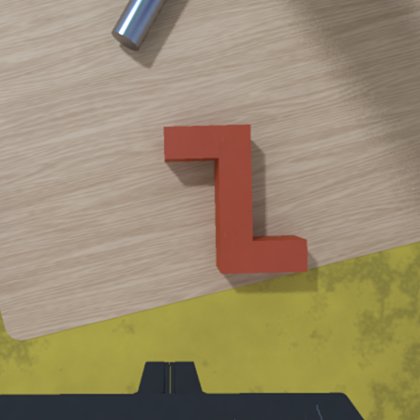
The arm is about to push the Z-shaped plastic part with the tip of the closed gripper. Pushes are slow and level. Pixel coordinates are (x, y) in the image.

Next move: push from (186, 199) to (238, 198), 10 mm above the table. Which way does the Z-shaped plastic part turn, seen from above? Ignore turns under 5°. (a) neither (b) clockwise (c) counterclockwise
a
